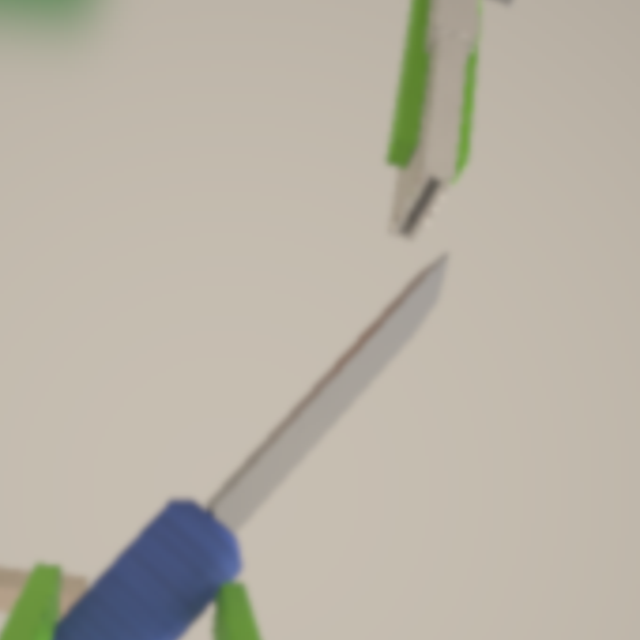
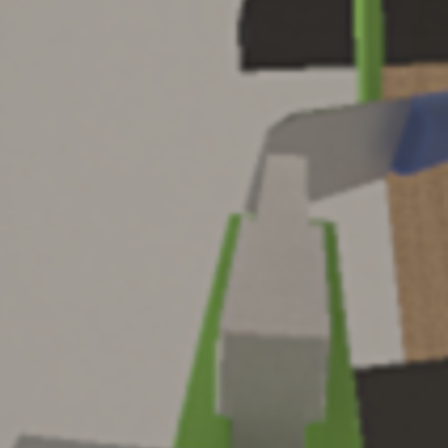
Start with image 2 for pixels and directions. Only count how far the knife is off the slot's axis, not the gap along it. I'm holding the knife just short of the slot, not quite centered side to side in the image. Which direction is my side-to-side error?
Leftward.
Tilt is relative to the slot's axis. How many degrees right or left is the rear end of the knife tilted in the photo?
29° right.
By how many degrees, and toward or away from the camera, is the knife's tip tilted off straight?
2 degrees, toward the camera.
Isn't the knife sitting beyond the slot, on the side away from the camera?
No
